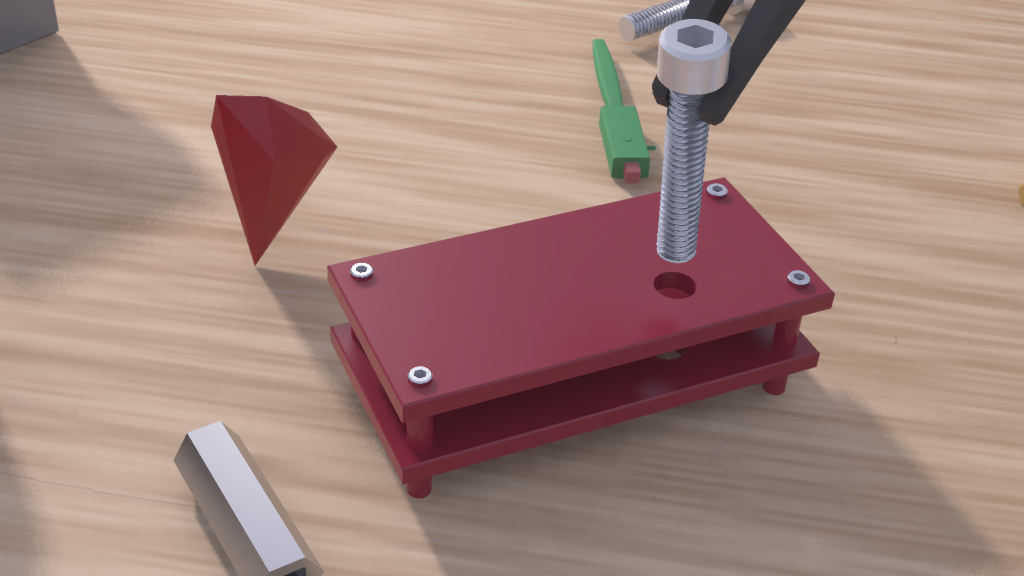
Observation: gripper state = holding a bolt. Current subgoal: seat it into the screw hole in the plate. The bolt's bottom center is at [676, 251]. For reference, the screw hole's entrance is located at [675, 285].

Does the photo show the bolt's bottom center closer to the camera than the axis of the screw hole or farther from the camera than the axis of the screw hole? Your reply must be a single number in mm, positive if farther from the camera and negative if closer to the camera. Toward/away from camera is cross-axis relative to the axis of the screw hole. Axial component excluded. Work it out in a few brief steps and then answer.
Bottom at [676, 251], screw hole at [675, 285]
Gap along the axis ≈ 10.1 mm
Pushed straight in, it lands at [670, 290]
Its miss has a component of 6.1 px closer to the camera
Scale that way ≈ 3.07 px/mm
Offset = 6.1 / 3.07 = 2.0 mm
So: -2.0

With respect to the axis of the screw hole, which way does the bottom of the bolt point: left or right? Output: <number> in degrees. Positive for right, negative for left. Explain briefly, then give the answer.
Bottom at [676, 251]
50 mm back along its center line: [695, 36]
If it were straight, that would be at [711, 23]
The difference has a component of 13.6 px left
At about 5.81 px/mm, that's 13.6 / 5.81 = 2.3 mm
Its back end leans asin(2.3 / 50) = 3° that way, so its bottom points right
So: +3

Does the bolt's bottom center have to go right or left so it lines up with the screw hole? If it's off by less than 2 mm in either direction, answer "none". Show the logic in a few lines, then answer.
Bottom at [676, 251], screw hole at [675, 285]
Gap along the axis ≈ 10.1 mm
Pushed straight in, it lands at [670, 290]
Its miss has a component of 4.2 px left
Scale that way ≈ 4.98 px/mm
Offset = 4.2 / 4.98 = 0.8 mm
So: none

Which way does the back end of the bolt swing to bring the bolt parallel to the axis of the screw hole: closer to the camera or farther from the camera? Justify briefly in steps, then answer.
If it were straight, the bolt would be seen about 53° from end-on
It's seen about 48° from end-on
Its back end leans 53 - 48 = 5° closer to the camera, so its bottom points farther from the camera
So: Farther

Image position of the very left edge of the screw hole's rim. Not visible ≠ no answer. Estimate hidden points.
[653, 281]

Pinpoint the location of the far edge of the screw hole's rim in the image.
[677, 272]

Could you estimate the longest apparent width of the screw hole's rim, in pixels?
43

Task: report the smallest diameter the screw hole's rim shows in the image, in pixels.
27

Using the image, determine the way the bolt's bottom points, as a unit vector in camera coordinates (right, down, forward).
[0.02, 0.72, 0.69]

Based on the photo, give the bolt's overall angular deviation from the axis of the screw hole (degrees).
6
